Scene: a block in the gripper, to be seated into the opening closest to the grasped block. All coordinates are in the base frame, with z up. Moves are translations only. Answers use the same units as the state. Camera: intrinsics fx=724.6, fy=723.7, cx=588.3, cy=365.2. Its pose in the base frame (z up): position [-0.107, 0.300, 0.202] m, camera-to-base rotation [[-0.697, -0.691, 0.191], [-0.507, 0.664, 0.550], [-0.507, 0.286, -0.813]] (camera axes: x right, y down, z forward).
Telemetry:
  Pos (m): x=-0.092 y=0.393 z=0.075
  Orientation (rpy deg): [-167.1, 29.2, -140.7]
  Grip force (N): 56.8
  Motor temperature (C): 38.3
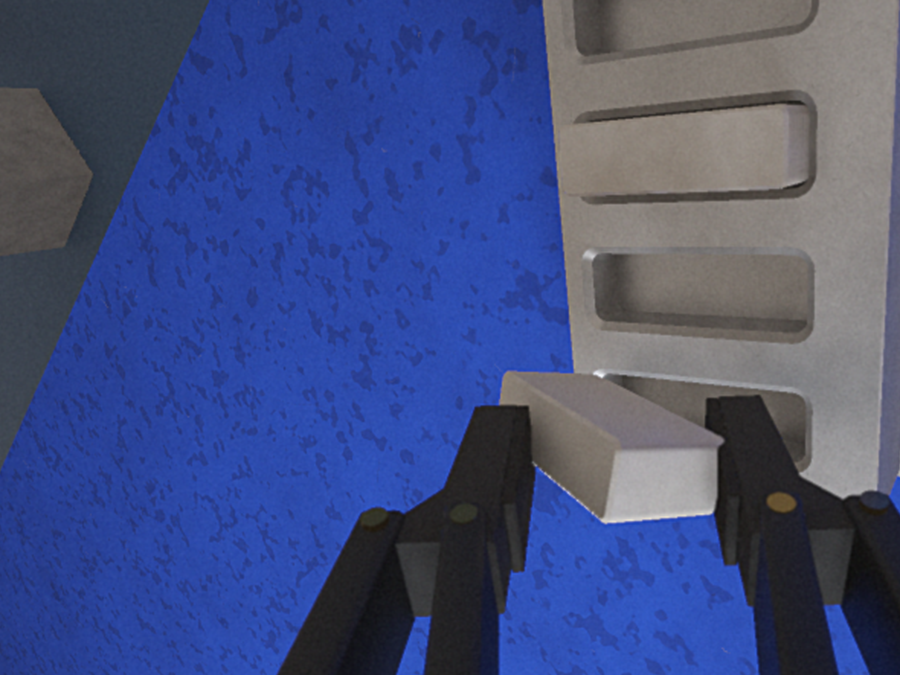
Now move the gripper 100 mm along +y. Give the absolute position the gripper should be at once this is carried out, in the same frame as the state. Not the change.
x=-0.092 y=0.493 z=0.075

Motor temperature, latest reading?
38.3 C

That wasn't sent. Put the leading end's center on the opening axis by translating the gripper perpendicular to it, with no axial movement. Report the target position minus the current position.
x=-0.004 y=0.002 z=0.000
